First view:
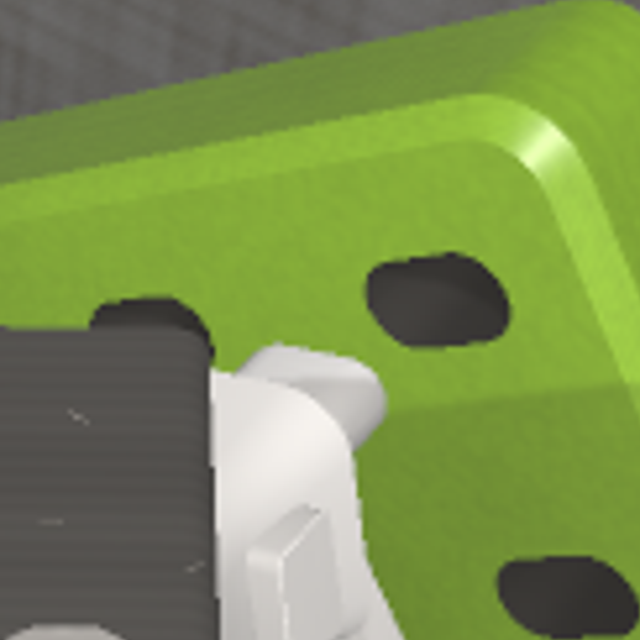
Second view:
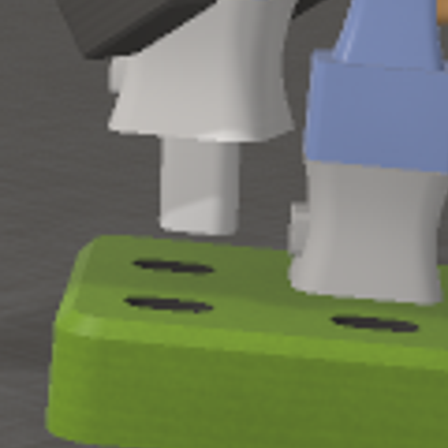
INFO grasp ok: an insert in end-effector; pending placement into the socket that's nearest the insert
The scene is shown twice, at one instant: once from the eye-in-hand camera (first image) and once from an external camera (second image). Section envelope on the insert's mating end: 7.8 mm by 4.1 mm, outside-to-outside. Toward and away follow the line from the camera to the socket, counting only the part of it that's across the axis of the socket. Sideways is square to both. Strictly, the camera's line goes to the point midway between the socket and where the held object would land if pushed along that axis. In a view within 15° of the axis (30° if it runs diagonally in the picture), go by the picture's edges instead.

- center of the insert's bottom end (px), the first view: (320, 384)
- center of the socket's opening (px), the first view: (436, 302)
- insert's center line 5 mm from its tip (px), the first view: (268, 438)
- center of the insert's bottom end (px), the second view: (198, 229)
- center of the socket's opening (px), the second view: (168, 304)
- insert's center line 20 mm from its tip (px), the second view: (206, 24)
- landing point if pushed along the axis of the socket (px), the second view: (190, 306)
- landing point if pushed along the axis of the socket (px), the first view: (402, 304)
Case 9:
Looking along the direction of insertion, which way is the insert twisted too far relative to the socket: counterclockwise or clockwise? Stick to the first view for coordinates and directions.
clockwise
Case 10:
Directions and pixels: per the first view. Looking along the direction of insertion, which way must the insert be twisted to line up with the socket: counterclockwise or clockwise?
counterclockwise
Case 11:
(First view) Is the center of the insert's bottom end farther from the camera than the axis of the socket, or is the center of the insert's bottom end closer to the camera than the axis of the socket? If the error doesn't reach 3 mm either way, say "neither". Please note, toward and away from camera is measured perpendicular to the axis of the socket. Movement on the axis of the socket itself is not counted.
neither
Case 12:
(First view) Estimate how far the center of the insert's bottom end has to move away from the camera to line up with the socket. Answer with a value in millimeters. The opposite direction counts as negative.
-1.8
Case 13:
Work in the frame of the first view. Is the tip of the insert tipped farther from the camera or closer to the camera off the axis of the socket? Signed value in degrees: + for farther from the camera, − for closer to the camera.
3
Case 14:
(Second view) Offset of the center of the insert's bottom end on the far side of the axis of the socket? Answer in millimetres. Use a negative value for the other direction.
-0.1
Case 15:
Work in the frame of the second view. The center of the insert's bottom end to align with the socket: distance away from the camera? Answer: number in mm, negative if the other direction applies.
0.1
